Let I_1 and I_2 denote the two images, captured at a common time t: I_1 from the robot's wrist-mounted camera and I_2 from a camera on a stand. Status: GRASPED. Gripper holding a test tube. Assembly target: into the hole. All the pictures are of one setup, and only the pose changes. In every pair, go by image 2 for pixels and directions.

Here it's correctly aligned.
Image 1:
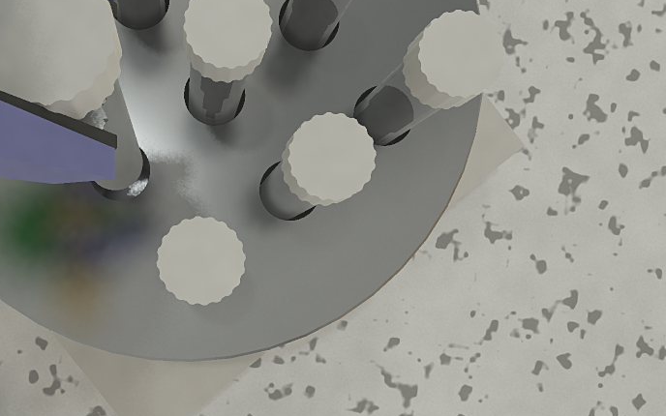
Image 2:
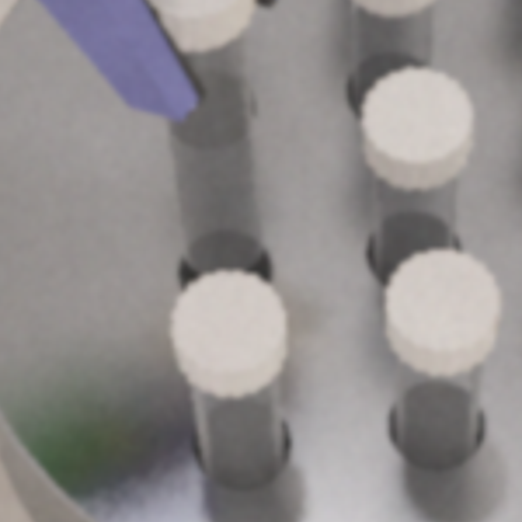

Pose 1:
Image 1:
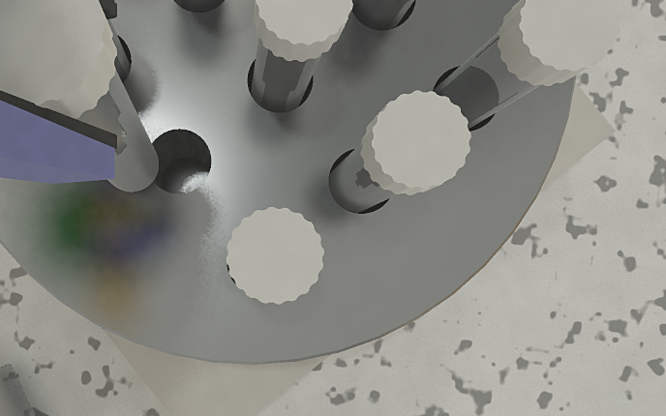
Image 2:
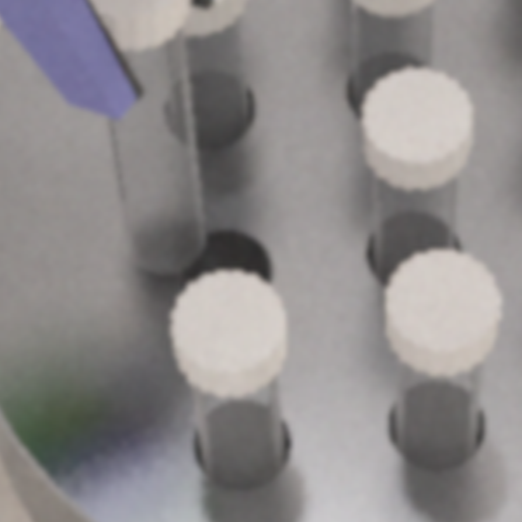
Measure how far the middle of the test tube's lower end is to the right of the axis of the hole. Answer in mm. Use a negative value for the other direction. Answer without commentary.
-9.9
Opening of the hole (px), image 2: [225, 271]
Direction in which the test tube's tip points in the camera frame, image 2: [0.03, 0.45, 0.89]
